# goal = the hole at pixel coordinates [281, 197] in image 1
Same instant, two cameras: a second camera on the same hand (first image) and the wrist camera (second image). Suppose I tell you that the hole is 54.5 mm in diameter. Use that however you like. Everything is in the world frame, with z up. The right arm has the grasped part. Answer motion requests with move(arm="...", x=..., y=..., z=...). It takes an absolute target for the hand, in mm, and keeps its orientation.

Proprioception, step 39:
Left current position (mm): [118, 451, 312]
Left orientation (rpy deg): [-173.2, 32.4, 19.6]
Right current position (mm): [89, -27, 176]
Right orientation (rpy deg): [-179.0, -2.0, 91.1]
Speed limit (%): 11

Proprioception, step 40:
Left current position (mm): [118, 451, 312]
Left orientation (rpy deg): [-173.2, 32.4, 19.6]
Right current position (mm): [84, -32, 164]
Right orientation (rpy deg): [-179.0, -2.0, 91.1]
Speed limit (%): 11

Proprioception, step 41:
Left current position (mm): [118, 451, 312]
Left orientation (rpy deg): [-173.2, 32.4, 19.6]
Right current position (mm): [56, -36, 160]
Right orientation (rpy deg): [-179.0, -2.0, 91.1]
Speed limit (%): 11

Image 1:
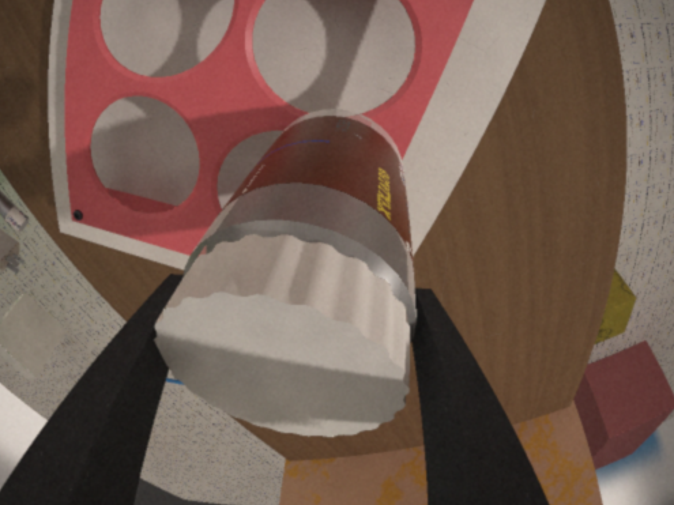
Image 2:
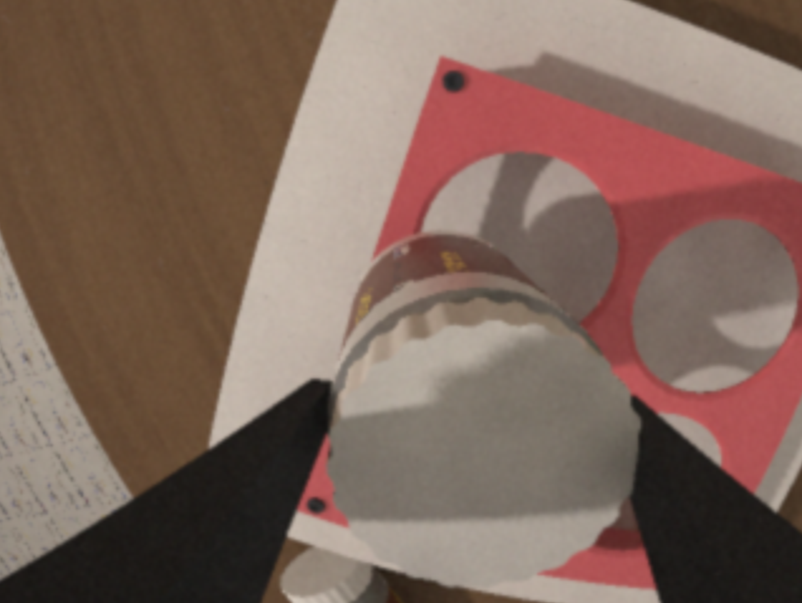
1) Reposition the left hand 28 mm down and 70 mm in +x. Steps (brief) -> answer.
Now at [118, 451, 312]
Move by [70, 0, -28]
x: 118 + 70 = 188
y: 451 + 0 = 451
z: 312 - 28 = 284
Answer: move(arm="left", x=188, y=451, z=284)
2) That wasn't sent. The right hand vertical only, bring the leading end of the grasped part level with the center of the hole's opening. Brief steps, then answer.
Now at [56, -36, 160]
Move by [0, 0, -8]
x: 56 + 0 = 56
y: -36 + 0 = -36
z: 160 - 8 = 152
Answer: move(arm="right", x=56, y=-36, z=152)
